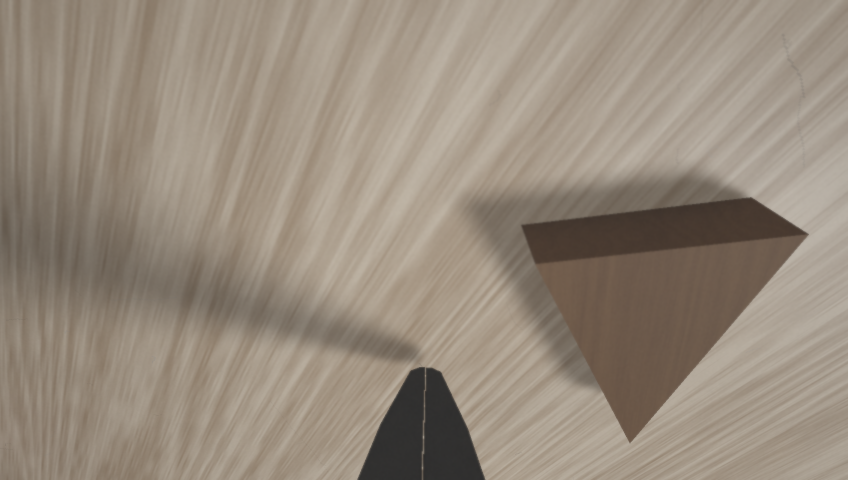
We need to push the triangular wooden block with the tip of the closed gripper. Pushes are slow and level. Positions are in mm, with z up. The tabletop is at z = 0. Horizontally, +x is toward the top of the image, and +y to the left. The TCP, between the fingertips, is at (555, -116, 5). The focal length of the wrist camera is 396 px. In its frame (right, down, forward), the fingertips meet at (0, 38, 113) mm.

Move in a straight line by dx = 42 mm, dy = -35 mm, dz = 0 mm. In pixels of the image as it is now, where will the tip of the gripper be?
(578, 253)

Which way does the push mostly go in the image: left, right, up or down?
right

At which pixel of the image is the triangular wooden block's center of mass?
(636, 306)

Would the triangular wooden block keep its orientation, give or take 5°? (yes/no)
no
